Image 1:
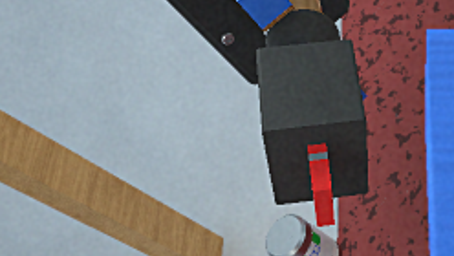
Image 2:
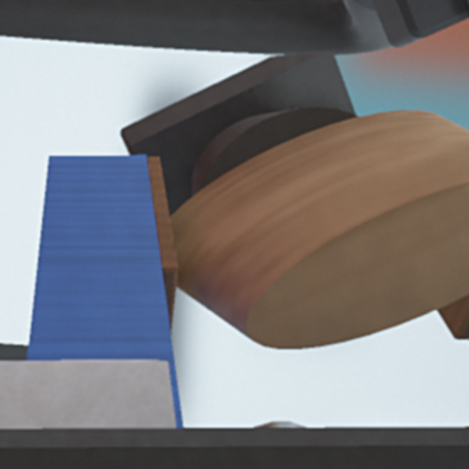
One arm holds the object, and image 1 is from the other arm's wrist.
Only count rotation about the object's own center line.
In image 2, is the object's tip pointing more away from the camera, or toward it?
away
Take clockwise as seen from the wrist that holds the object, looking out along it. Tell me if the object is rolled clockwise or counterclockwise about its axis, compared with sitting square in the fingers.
counterclockwise
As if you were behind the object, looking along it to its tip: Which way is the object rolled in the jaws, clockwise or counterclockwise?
counterclockwise
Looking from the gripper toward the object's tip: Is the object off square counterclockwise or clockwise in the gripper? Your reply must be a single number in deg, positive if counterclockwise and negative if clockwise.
26
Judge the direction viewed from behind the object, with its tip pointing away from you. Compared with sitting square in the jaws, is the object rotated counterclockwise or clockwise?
counterclockwise
